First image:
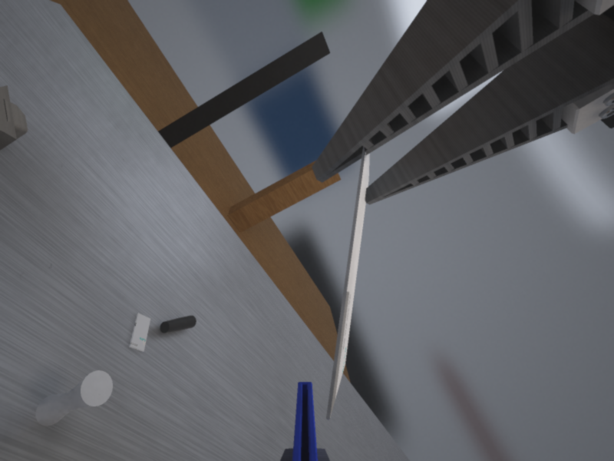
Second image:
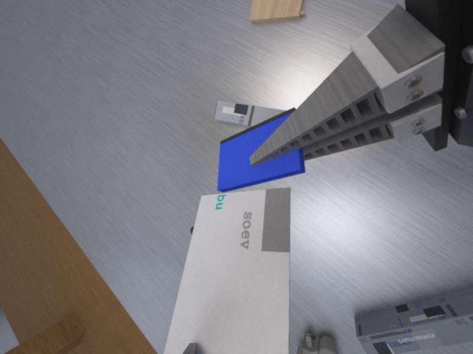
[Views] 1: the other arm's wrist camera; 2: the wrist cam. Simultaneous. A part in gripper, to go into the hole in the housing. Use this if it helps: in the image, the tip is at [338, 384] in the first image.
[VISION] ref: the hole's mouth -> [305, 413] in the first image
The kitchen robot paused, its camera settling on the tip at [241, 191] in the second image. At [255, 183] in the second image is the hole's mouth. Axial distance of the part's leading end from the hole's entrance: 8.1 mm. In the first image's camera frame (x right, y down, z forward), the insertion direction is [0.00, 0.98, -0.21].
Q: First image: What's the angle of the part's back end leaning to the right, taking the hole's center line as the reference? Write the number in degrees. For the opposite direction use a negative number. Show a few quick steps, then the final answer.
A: Tip at [338, 384]
50 mm back along its center line: [357, 239]
If it were straight, that would be at [334, 237]
The difference has a component of 22.5 px to the right
At about 2.69 px/mm, that's 22.5 / 2.69 = 8.4 mm
Its back end leans asin(8.4 / 50) = 10° that way, so its tip points to the left
So: 10

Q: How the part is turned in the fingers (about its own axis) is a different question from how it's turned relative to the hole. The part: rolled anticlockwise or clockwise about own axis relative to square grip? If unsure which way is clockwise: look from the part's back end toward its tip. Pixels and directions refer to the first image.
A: anticlockwise

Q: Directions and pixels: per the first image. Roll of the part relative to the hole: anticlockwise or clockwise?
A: clockwise

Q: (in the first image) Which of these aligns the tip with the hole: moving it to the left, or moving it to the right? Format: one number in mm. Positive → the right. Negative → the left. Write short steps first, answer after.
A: Tip at [338, 384], hole at [305, 413]
Gap along the axis ≈ 8.1 mm
Pushed straight in, it lands at [338, 411]
Its miss has a component of 33.8 px to the right
Scale that way ≈ 3.06 px/mm
Offset = 33.8 / 3.06 = 11.0 mm
So: -11.0

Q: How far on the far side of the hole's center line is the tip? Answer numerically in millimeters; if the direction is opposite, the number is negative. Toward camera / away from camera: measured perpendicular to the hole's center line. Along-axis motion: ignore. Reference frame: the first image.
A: 2.2
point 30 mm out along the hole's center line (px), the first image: [305, 316]
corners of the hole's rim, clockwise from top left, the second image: [221, 190], [297, 171], [299, 172], [223, 191]
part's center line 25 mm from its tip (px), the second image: [234, 238]
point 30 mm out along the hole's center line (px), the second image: [255, 235]
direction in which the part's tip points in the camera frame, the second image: [0.14, -0.86, 0.48]
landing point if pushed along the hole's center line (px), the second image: [241, 178]
